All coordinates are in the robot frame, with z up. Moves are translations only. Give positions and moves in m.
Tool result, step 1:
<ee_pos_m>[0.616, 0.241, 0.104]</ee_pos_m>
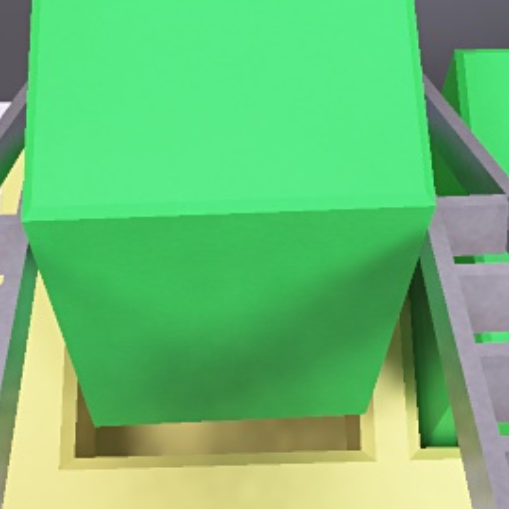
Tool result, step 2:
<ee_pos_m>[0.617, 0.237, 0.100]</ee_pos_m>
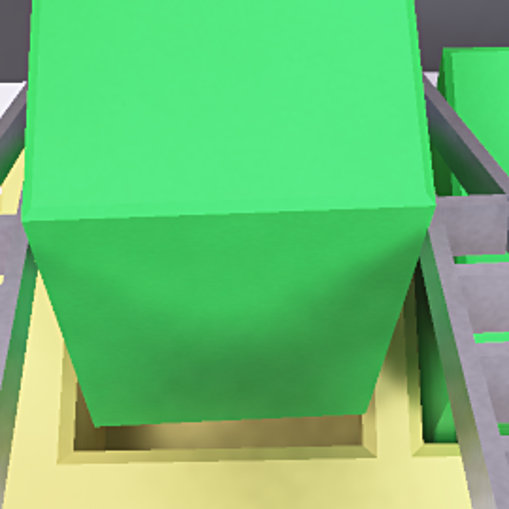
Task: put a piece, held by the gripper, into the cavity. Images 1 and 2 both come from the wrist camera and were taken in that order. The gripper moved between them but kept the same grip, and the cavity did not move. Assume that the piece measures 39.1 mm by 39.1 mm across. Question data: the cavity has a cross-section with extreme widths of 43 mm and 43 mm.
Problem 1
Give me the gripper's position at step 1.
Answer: [0.616, 0.241, 0.104]
